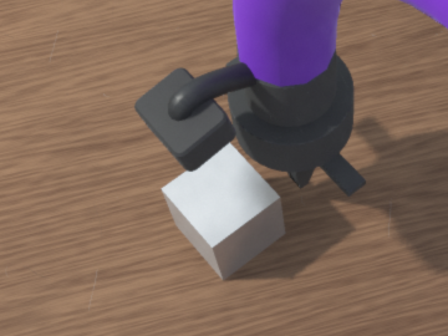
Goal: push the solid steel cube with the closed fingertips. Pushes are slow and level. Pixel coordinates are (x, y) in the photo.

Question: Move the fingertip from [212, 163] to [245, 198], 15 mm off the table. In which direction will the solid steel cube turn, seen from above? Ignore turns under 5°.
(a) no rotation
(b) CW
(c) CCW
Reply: b
